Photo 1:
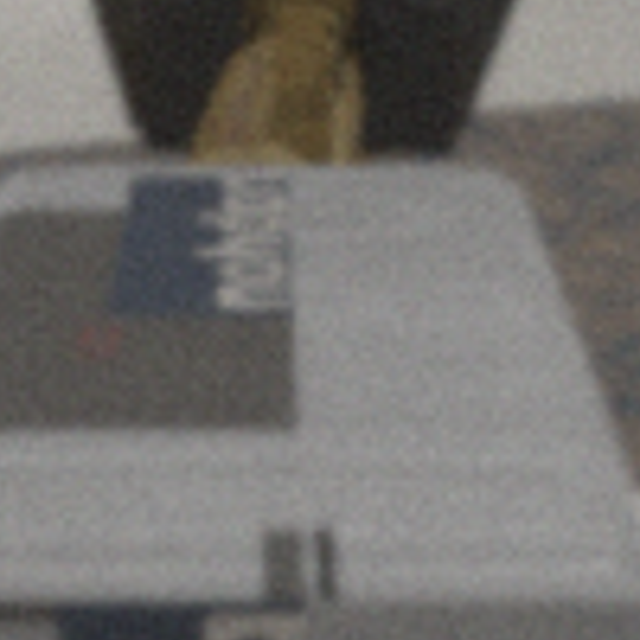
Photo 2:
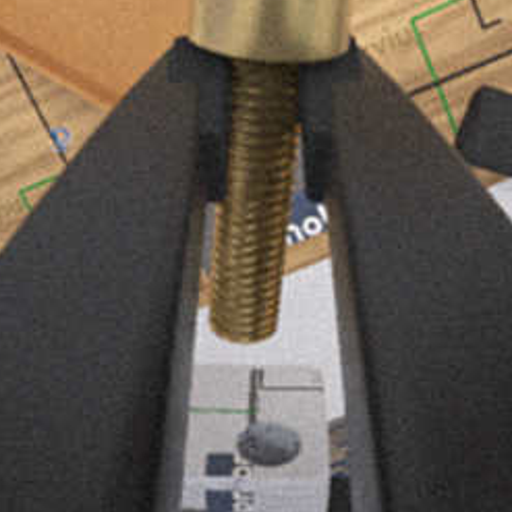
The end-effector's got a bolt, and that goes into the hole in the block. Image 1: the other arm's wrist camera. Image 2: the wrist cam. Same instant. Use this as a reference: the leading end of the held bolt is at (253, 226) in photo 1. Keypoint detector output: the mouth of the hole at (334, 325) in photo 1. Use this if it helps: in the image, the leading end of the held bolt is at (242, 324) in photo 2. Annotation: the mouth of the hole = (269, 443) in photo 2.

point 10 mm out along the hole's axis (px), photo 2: (269, 405)
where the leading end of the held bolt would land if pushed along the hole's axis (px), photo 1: (252, 366)
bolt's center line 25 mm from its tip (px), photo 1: (281, 131)
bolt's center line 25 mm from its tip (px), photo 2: (254, 194)

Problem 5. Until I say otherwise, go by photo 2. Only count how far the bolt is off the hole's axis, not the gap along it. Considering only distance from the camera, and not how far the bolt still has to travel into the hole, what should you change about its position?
Move it closer to the camera
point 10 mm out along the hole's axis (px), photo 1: (329, 268)
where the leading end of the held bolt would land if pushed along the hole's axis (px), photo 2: (244, 434)

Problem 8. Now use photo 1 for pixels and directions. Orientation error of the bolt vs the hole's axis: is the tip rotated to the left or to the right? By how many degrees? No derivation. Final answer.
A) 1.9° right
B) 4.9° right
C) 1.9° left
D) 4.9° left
D
